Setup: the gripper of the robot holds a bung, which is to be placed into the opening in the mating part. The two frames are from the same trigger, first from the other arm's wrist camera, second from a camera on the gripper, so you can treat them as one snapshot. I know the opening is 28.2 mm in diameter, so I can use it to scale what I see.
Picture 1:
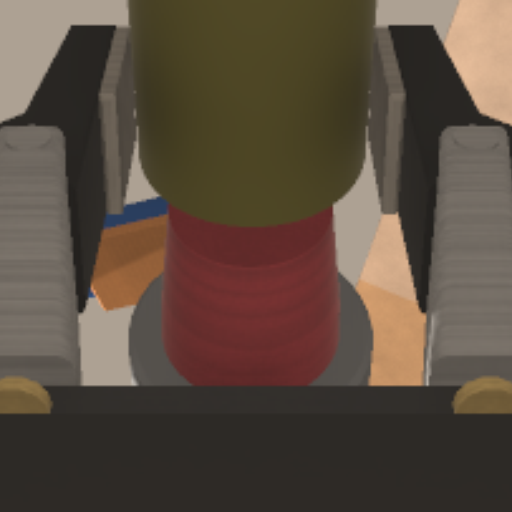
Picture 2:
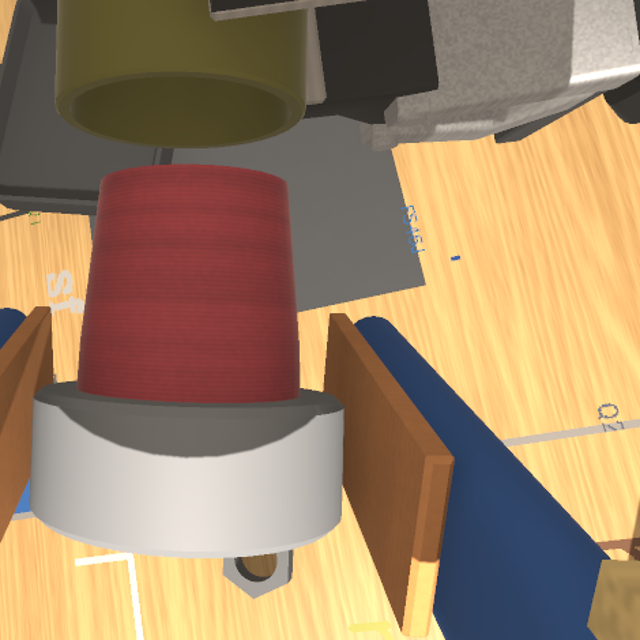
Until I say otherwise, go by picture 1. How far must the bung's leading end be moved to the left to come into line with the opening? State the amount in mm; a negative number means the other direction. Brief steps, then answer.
Leading end at (250, 205), opening at (252, 148)
Gap along the axis ≈ 9.0 mm
Pushed straight in, it lands at (250, 158)
Its miss has a component of 1.8 px to the left
Scale that way ≈ 7.11 px/mm
Offset = 1.8 / 7.11 = 0.3 mm
Final answer: -0.3
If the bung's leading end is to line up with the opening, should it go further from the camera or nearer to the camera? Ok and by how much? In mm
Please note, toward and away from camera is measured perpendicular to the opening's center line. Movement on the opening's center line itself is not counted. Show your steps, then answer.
Picture 1: leading end at (250, 205), opening at (252, 148)
Picture 2: leading end at (193, 186), opening at (179, 116)
Let g be the gap along the axis, d the offset away from picture 1's camera, and s the offset to the right in picture 1
s ≈ -0.2 mm
In picture 1 it looks 8.2 mm out along the axis: 0.76 g - 0.65 d = 8.2
In picture 2 it looks 2.0 mm across the axis (right is positive): -1.0 d + 0.02 s = 2.0
Solving: g = 9.1 mm, d = -2.0 mm
Final answer: further, 2.0 mm
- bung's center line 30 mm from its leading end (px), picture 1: (250, 342)
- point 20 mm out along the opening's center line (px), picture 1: (252, 249)
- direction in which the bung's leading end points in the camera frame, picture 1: [0.00, -0.82, -0.57]
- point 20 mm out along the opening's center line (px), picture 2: (176, 271)
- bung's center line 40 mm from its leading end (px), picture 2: (184, 500)
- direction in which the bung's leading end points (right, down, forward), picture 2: [0.03, -1.00, 0.02]
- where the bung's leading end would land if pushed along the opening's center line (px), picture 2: (195, 116)
